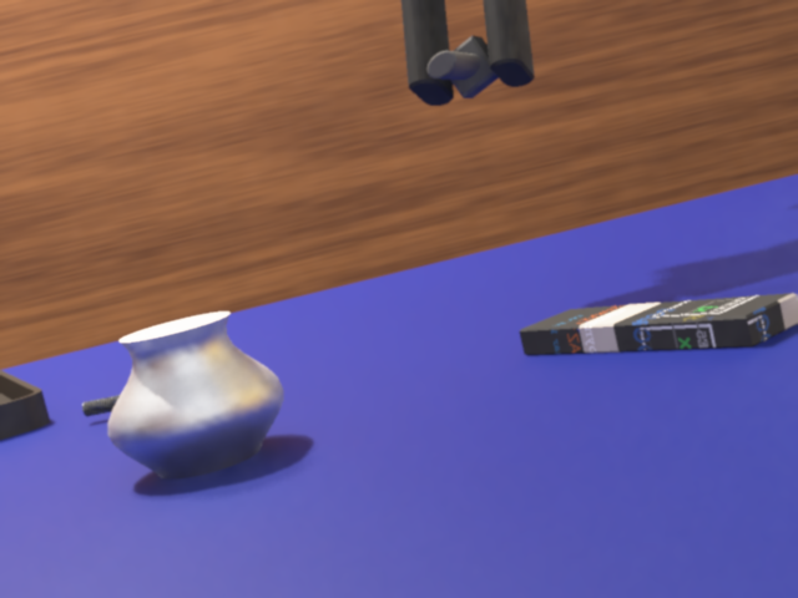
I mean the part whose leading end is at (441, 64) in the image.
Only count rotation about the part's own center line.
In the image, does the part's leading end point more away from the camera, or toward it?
toward

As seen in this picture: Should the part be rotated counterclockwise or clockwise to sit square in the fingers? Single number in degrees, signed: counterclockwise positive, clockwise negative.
-24
